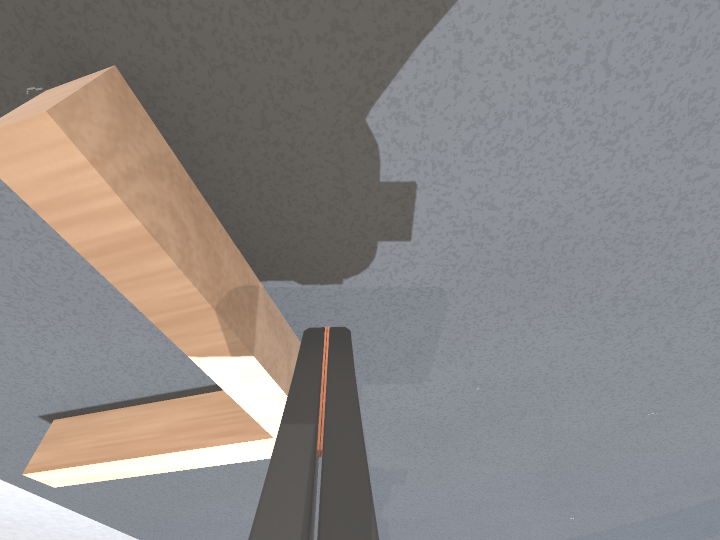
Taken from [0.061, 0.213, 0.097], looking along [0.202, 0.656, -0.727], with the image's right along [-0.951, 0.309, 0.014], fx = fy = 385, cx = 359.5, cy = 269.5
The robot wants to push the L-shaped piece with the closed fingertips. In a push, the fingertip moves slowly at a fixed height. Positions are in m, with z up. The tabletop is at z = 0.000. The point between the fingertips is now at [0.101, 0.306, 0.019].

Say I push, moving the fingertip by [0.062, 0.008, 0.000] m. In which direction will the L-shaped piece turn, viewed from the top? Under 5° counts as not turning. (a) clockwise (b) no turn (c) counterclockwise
c

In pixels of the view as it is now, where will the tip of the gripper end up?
[179, 376]

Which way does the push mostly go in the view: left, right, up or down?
left

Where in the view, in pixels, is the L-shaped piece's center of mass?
[194, 386]

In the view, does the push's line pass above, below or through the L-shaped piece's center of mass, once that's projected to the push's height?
Above it

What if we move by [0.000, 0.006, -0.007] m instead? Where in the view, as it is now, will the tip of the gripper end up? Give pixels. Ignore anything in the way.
[334, 324]

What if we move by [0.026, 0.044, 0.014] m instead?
[305, 438]

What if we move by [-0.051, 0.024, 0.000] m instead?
[492, 341]

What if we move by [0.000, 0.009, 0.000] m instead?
[336, 345]

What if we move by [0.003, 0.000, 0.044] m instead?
[307, 475]

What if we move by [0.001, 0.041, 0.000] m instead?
[362, 391]
